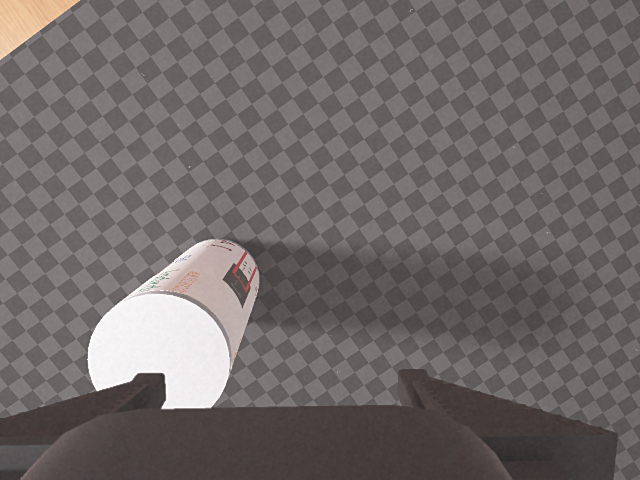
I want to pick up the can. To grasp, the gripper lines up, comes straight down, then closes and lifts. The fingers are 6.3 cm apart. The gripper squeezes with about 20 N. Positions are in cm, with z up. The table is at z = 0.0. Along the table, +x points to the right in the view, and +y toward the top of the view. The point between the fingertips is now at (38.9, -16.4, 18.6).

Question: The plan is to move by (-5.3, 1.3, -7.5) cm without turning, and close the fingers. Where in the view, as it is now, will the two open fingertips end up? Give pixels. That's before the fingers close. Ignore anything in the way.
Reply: (83, 278) and (237, 277)

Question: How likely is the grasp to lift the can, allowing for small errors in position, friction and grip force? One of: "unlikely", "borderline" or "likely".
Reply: unlikely

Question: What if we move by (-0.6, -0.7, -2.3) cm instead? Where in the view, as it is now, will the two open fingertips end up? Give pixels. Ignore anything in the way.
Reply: (169, 374) and (365, 371)

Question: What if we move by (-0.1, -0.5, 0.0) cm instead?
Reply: (163, 405) and (392, 401)

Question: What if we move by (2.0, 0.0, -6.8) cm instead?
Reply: (260, 311) and (414, 310)
